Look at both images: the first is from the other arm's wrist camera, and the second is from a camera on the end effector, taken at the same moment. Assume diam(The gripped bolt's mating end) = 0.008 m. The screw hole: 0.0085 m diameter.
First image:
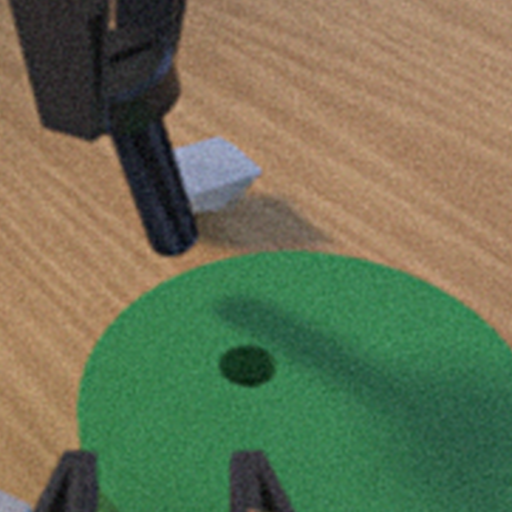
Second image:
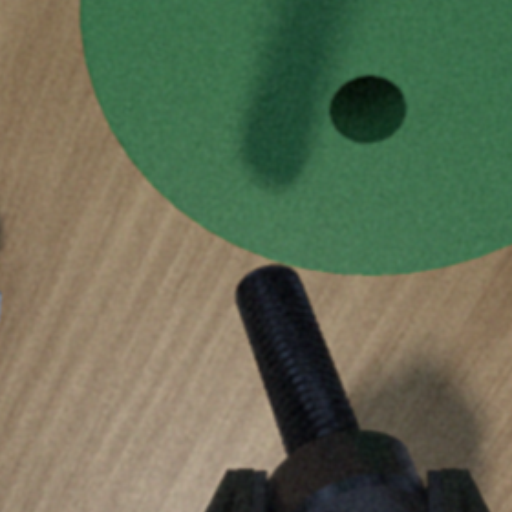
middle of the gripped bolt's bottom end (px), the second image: (268, 289)
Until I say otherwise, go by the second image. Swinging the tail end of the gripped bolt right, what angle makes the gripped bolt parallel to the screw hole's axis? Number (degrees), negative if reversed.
-12
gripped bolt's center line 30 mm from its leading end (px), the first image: (123, 89)
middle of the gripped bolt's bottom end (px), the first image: (174, 239)
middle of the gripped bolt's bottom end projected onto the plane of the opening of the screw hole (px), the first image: (175, 283)
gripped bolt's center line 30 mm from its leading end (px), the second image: (342, 493)
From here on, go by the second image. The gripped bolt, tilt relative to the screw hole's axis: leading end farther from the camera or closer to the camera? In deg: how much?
closer, 8°
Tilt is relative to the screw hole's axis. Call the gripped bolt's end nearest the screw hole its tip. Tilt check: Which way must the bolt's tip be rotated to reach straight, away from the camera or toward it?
The tip must be rotated 8° away from the camera.
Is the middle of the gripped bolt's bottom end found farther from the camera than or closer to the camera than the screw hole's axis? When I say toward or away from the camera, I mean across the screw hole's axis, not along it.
farther
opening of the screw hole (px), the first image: (247, 365)
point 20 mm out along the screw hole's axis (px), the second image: (382, 206)
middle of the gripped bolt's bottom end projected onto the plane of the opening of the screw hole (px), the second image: (267, 244)
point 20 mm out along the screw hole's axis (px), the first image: (252, 259)
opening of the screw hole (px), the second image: (368, 110)
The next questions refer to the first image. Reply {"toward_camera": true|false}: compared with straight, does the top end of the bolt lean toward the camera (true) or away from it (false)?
{"toward_camera": true}
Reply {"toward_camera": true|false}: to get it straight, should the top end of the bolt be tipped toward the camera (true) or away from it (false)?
{"toward_camera": false}
